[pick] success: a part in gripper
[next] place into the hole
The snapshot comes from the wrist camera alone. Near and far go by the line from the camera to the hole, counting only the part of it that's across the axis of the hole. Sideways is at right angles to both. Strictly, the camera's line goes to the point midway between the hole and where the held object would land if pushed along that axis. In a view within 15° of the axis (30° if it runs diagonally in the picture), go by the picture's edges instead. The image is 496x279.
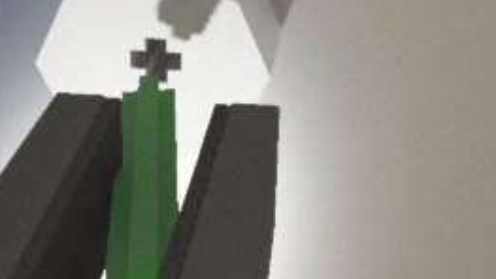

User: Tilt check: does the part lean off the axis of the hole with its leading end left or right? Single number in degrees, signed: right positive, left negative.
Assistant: -10

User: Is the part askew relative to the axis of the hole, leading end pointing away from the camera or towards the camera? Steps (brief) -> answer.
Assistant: Leading end at (148, 99)
30 mm back along its center line: (145, 194)
If it were straight, that would be at (93, 220)
The difference has a component of 36.7 px towards the camera
At about 5.61 px/mm, that's 36.7 / 5.61 = 6.5 mm
Its rear end leans asin(6.5 / 30) = 13° that way, so its leading end points away from the camera
Answer: away

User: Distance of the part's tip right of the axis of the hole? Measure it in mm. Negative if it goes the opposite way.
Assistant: 1.6
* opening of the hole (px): (156, 60)
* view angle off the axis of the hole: 35°
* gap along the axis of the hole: 9.6 mm
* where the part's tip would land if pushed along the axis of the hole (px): (162, 68)
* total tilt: 16°
